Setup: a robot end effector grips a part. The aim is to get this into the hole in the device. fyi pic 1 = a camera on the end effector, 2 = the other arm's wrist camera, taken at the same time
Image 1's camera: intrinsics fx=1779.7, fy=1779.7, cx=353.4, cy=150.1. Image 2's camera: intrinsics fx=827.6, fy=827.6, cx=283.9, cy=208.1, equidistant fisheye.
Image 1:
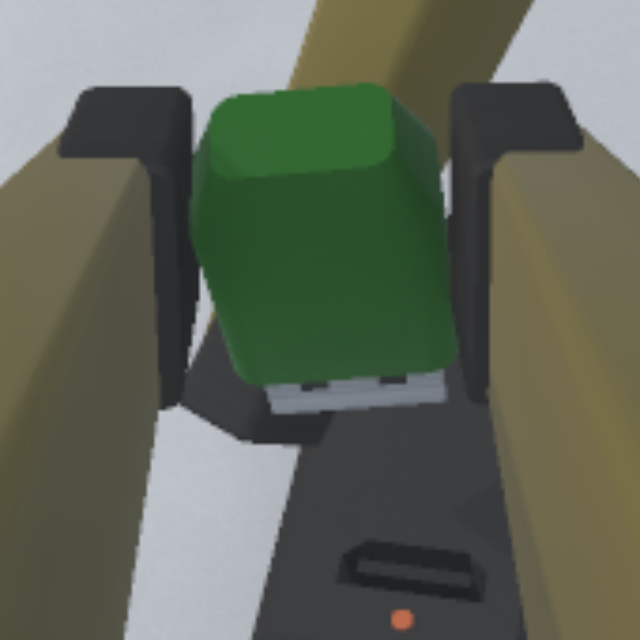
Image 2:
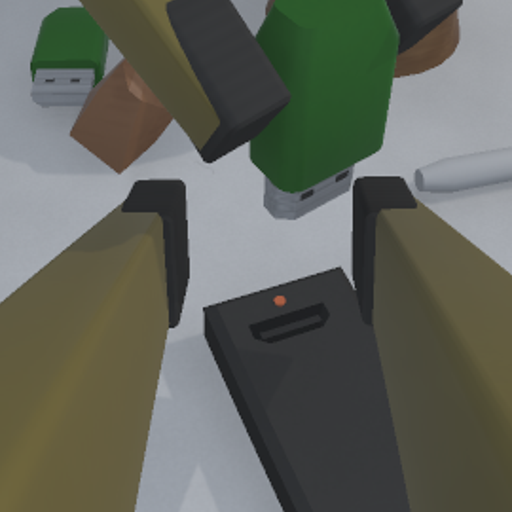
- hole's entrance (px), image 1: (413, 569)
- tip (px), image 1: (359, 385)
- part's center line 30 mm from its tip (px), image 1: (308, 162)
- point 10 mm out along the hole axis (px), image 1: (398, 522)
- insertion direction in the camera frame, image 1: [0.16, 0.61, 0.77]
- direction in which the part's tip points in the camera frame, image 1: [0.12, 0.61, 0.78]
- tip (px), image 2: (312, 196)
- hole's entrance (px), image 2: (291, 324)
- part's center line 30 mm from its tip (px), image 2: (327, 24)
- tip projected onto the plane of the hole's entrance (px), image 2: (294, 327)
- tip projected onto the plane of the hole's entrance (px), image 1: (412, 561)
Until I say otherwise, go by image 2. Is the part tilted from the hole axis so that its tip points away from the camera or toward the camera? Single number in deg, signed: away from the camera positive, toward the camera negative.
1.2
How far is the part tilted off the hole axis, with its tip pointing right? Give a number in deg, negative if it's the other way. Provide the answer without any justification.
1.9
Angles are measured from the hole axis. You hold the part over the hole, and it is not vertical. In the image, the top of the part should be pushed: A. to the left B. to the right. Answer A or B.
B
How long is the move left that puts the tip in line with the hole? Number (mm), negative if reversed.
0.6
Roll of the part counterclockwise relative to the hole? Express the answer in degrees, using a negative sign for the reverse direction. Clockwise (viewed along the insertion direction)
13.3
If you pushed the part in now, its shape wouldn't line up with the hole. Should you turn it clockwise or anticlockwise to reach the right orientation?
Turn it clockwise.
